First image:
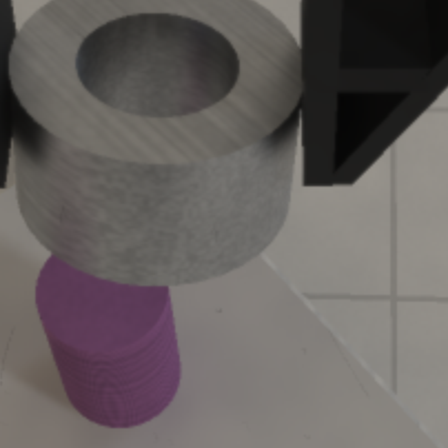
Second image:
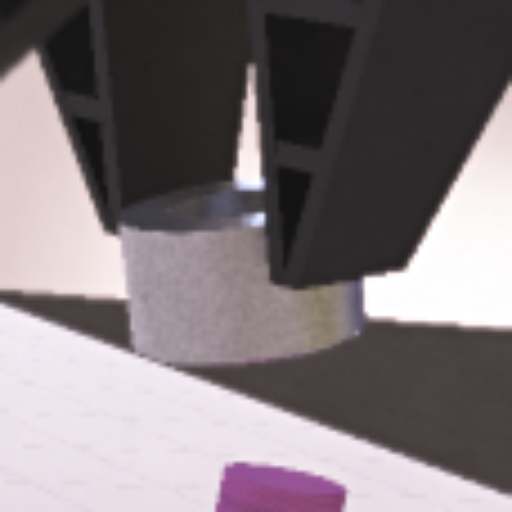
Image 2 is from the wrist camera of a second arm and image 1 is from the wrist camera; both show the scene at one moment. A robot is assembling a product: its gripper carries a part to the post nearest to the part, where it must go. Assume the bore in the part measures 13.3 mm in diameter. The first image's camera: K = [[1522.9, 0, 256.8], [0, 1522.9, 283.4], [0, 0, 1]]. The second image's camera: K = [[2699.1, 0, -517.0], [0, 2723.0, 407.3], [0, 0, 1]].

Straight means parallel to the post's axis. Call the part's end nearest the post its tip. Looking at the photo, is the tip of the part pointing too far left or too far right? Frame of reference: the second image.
It's pointing too far right.

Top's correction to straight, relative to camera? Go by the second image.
7.9° away from the camera.

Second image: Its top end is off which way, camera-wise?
Toward the camera.

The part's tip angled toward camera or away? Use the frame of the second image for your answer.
away

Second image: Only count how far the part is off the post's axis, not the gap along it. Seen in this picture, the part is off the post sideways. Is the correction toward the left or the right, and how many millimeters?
Toward the right, 6.3 mm

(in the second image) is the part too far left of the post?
yes

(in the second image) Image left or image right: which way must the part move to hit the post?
Image right

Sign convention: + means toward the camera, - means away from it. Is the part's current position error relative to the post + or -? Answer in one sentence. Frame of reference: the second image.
The error is -.
